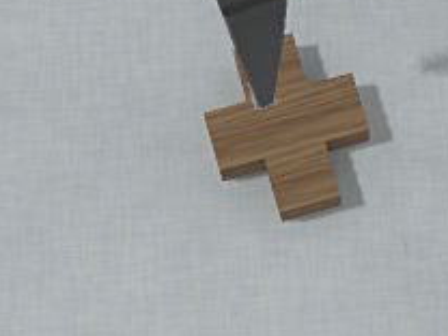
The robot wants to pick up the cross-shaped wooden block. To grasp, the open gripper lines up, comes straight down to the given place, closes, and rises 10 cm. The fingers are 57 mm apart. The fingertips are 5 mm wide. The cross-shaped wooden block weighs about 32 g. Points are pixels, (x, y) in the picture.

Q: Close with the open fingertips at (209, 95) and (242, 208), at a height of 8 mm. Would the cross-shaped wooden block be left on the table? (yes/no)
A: no
